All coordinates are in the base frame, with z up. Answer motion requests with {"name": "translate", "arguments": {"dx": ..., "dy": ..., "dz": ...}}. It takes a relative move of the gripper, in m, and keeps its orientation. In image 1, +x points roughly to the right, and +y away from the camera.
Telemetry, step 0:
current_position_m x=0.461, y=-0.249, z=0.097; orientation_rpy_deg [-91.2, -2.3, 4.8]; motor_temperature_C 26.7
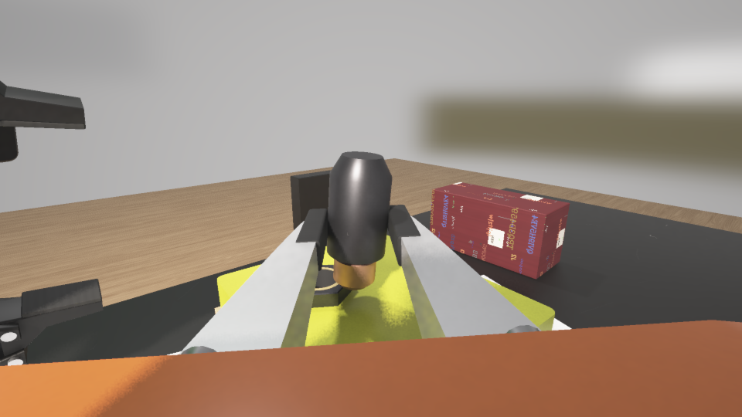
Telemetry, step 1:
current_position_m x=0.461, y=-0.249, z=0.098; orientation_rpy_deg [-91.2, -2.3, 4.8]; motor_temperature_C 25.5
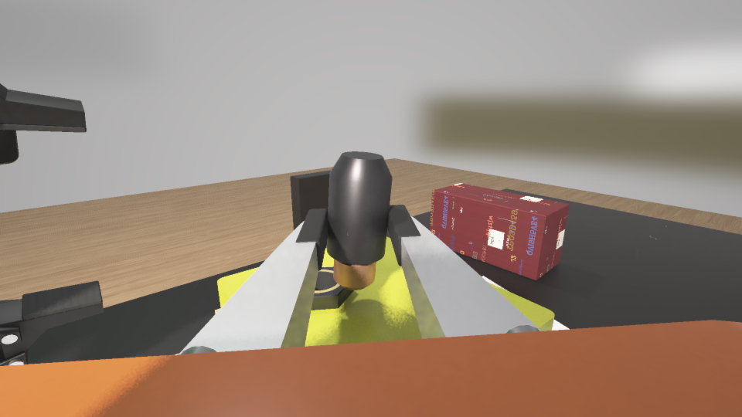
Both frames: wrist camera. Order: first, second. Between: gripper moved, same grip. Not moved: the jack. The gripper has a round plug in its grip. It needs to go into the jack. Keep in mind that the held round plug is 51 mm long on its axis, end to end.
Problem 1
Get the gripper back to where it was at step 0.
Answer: {"name": "translate", "arguments": {"dx": 0.000, "dy": 0.000, "dz": -0.001}}
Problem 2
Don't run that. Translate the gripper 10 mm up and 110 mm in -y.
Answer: {"name": "translate", "arguments": {"dx": 0.000, "dy": -0.110, "dz": 0.010}}
